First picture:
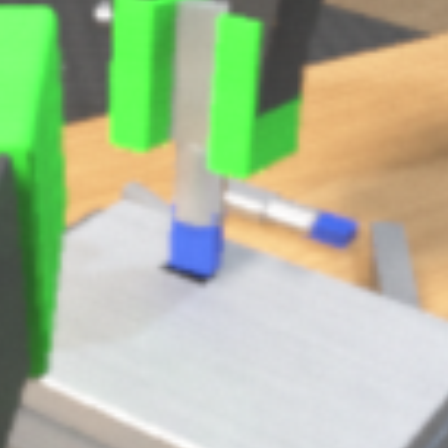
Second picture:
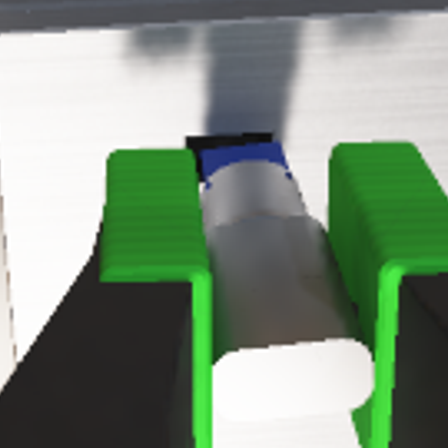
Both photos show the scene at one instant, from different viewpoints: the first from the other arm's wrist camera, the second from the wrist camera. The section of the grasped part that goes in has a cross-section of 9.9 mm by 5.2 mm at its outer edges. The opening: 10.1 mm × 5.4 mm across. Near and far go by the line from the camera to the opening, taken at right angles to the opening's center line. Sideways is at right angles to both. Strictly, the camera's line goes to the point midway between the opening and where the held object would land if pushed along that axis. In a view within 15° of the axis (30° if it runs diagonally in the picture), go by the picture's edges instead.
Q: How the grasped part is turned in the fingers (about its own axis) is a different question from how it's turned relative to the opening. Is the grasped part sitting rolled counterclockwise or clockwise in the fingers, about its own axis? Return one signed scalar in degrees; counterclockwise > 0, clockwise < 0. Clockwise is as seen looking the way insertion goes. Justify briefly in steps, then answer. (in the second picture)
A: Across its tip, its midline runs from [204, 168] to [279, 159]
Square in the fingers, that would run from [204, 165] to [279, 163]
So it's rolled about 5° counterclockwise
Final answer: 5

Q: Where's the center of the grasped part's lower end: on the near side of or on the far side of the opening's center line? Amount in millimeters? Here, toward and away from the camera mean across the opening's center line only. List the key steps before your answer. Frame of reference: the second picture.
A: The second picture: tip at [242, 164], opening at [228, 158]
The first picture: tip at [194, 266], opening at [188, 270]
Let g be the gap along the axis, d the offset away from the second picture's camera, and s the offset to the right in the second picture
s ≈ 1.3 mm
In the second picture it looks 1.3 mm out along the axis: 0.43 g + 0.9 d - 0.01 s = 1.3
In the first picture it looks 1.1 mm out along the axis: 0.86 g - 0.5 d - 0.09 s = 1.1
Solving: g = 1.8 mm, d = 0.6 mm
Final answer: far side, 0.6 mm

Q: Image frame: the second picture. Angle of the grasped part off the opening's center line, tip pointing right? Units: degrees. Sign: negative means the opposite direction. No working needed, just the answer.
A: 3

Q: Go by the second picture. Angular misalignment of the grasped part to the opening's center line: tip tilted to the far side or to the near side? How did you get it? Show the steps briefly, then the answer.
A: If it were straight, the grasped part would be seen about 26° from end-on
It's seen about 20° from end-on
Its tail end leans 26 - 20 = 6° to the near side, so its tip points to the far side
Final answer: far side

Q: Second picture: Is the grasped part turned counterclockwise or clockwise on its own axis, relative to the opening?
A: counterclockwise
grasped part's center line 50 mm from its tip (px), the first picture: [210, 33]
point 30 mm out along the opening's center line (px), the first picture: [200, 142]
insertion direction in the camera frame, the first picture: [-0.08, 0.89, 0.45]
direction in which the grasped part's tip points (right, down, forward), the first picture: [-0.06, 0.94, 0.34]
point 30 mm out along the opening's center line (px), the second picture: [270, 274]
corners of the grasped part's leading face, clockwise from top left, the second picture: [202, 150], [278, 141], [281, 178], [206, 187]
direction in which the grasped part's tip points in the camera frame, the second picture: [-0.02, -0.43, 0.90]
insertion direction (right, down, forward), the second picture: [-0.11, -0.51, 0.86]
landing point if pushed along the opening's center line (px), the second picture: [239, 158]
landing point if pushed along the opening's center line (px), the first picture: [194, 273]

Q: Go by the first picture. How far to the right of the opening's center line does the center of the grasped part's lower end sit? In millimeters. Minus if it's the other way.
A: 1.2

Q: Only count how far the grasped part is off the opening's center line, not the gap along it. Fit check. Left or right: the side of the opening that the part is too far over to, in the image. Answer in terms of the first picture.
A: Right

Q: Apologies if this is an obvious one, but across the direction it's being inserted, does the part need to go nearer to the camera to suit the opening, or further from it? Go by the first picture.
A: further

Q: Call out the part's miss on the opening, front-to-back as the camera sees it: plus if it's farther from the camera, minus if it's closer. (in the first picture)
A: -0.8 mm
